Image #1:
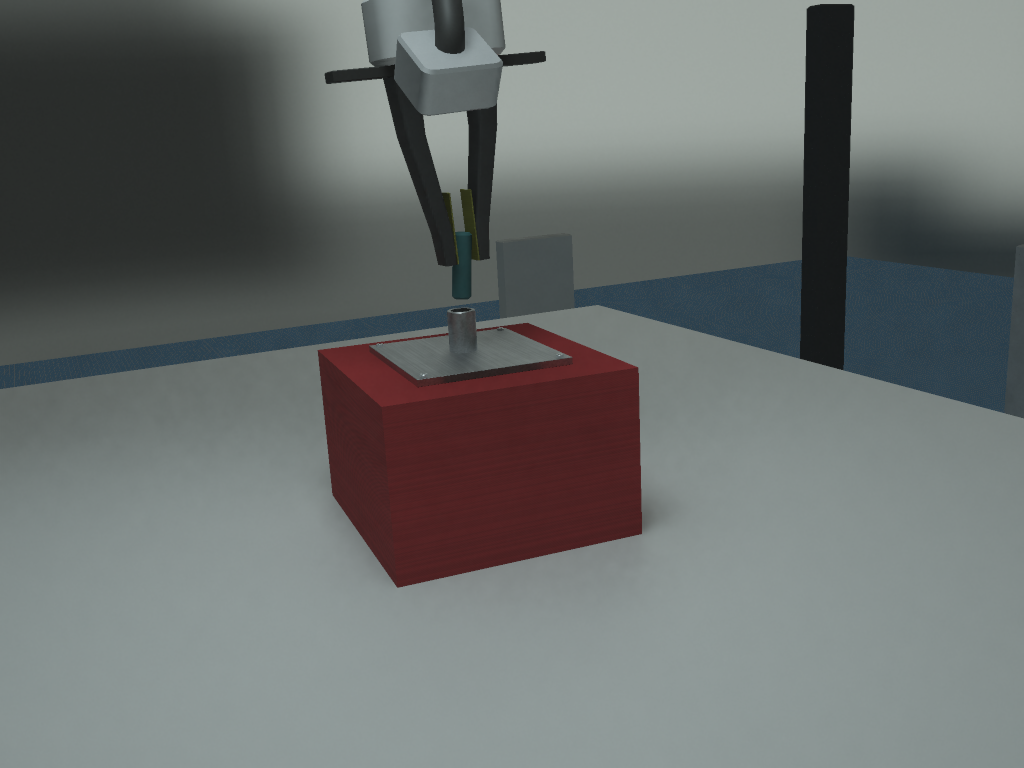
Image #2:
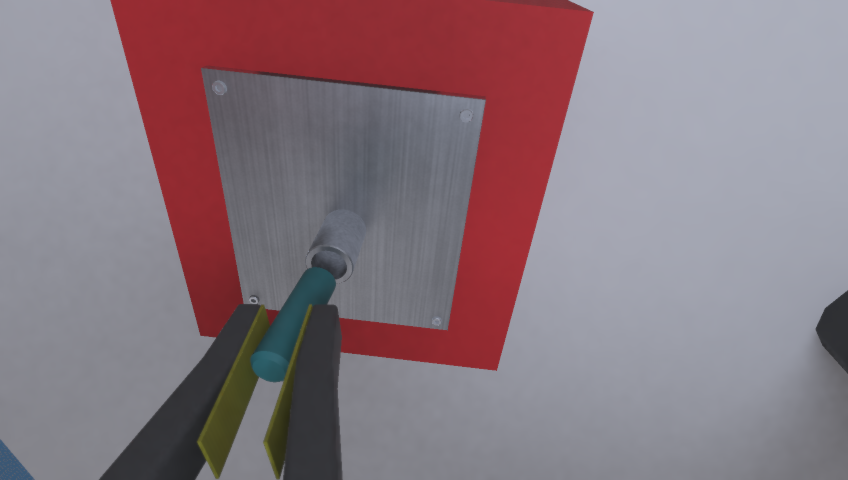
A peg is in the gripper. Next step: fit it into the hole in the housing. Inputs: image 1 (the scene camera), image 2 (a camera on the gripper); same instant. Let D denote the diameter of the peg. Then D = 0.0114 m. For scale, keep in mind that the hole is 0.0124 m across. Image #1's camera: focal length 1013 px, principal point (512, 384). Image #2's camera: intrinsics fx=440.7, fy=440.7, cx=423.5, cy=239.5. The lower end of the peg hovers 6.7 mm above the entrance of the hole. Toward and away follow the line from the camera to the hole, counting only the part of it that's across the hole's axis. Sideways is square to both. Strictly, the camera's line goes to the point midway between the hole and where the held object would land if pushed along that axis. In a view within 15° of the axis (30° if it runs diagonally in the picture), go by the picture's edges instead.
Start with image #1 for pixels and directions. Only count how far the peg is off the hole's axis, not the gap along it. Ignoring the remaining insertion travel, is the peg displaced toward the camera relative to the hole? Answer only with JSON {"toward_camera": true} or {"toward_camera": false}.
{"toward_camera": false}
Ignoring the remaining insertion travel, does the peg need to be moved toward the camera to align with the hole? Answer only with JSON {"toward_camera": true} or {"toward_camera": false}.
{"toward_camera": true}
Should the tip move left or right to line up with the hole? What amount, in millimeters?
1 mm left
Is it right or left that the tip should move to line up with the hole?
left
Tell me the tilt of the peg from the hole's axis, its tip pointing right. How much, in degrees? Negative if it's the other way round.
-4
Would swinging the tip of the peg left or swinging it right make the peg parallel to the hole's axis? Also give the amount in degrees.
4° right
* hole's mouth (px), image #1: (460, 310)
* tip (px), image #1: (461, 298)
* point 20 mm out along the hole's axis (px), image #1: (458, 276)
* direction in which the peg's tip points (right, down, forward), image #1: [-0.02, 0.97, 0.23]
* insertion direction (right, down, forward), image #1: [0.05, 0.97, 0.25]
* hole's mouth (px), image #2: (329, 265)
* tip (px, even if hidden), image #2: (320, 278)
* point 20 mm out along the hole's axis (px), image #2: (312, 304)
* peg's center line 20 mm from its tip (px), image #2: (297, 320)
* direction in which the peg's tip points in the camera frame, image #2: [0.14, -0.53, 0.84]
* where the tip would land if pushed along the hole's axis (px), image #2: (325, 266)
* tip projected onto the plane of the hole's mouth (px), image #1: (462, 309)
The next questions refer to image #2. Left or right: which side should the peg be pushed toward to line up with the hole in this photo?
right
